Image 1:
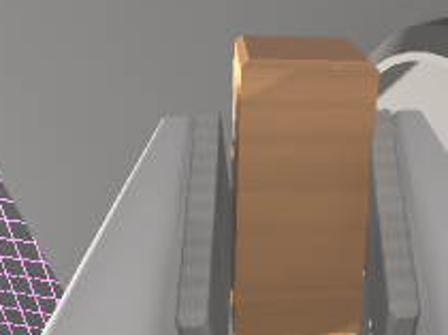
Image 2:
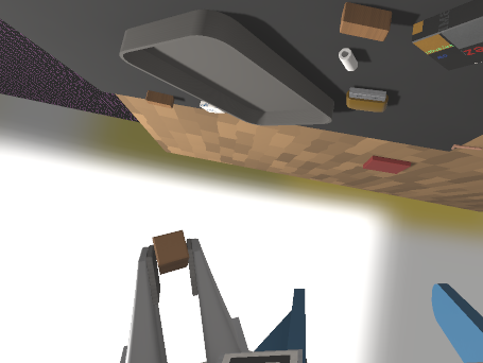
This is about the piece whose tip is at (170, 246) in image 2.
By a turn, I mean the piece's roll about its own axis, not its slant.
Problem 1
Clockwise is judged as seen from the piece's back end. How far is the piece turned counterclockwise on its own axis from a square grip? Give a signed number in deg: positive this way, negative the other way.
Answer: -6.3
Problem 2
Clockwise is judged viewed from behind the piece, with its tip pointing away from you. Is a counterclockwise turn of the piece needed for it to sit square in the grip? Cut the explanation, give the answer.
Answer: yes
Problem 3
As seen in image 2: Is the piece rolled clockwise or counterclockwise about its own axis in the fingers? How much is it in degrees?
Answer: counterclockwise, 6.3°
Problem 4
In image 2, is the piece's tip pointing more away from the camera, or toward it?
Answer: toward
